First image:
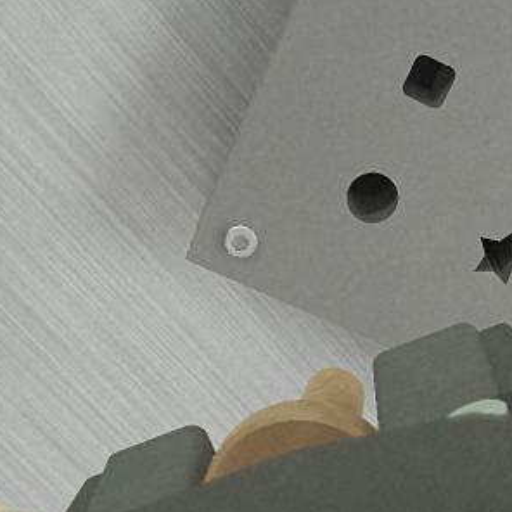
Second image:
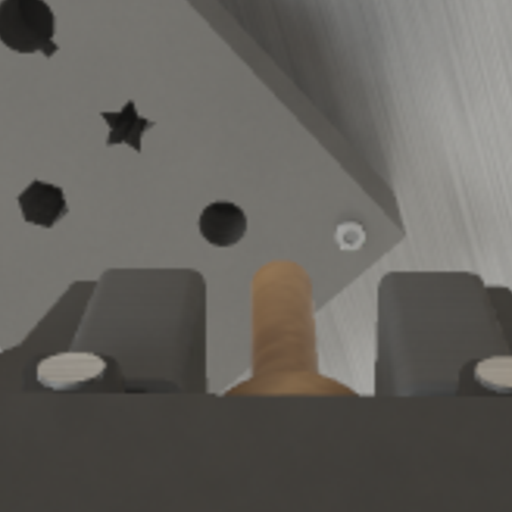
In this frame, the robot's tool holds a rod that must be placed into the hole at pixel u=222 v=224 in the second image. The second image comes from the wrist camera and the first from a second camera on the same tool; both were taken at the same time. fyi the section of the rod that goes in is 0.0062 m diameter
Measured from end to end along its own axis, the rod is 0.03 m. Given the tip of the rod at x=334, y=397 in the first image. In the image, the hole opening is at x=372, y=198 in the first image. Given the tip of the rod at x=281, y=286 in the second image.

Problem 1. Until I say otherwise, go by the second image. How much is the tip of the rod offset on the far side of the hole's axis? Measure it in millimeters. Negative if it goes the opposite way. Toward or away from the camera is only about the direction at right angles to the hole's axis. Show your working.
The second image: leading end at x=281, y=286, hole at x=222, y=224
The first image: leading end at x=334, y=397, hole at x=372, y=198
Let g be the gap along the axis, d the offset away from the second image's camera, and s the offset to the right in the second image
s ≈ 7.7 mm
In the second image it looks 5.2 mm out along the axis: 0.32 g + 0.94 d - 0.07 s = 5.2
In the first image it looks 18.9 mm out along the axis: 0.25 g - 0.96 d + 0.11 s = 18.9
Solving: g = 41.5 mm, d = -8.0 mm
So: -8.0
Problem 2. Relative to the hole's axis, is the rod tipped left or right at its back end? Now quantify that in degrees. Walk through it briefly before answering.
Leading end at x=281, y=286
10 mm back along its center line: x=284, y=338
If it were straight, that would be at x=280, y=324
The difference has a component of 5.5 px right
At about 10.43 px/mm, that's 5.5 / 10.43 = 0.5 mm
Its back end leans asin(0.5 / 10) = 3° that way, so its leading end points left
So: 3° right
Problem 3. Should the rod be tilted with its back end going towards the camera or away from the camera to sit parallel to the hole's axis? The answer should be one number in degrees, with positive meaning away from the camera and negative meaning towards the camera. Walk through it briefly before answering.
If it were straight, the rod would be seen about 22° from end-on
It's seen about 30° from end-on
Its back end leans 30 - 22 = 8° away from the camera, so its leading end points towards the camera
So: -8
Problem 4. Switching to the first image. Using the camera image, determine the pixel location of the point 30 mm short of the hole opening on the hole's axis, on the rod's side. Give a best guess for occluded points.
x=383, y=270
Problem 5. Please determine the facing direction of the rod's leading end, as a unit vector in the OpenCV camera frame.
[0.07, -0.24, 0.97]
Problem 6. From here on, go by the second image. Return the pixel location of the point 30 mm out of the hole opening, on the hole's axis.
x=207, y=308
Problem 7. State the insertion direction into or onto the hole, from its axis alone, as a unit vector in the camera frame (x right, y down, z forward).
[-0.02, -0.33, 0.94]
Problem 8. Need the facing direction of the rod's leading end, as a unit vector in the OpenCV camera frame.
[-0.05, -0.47, 0.88]
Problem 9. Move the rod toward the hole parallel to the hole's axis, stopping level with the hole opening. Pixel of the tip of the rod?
x=285, y=175
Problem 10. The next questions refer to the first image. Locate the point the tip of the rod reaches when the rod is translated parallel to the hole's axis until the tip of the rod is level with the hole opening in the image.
x=331, y=271
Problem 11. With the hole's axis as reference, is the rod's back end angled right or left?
left
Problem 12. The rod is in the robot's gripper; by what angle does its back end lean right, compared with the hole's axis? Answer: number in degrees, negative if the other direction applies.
-5
